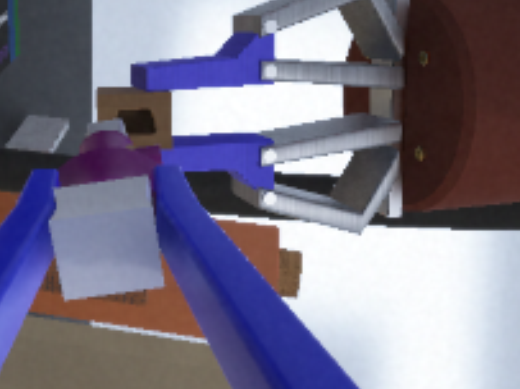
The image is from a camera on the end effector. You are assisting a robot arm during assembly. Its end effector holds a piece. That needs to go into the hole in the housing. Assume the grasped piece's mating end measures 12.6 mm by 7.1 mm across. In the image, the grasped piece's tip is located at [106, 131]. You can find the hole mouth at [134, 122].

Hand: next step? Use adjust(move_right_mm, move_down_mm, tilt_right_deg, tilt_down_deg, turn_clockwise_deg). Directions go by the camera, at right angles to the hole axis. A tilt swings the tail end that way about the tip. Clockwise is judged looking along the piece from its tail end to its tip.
adjust(9.5, 2.3, 0, -11, 7)
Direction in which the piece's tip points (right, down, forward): [0.00, -0.36, 0.93]
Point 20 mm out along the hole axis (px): [136, 131]
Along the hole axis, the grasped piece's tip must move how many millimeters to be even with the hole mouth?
Unclear when looking along the axis: roughly 12 to 39 mm. A side view would settle it.
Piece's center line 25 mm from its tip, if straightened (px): [106, 147]
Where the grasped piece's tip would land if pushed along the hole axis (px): [106, 115]
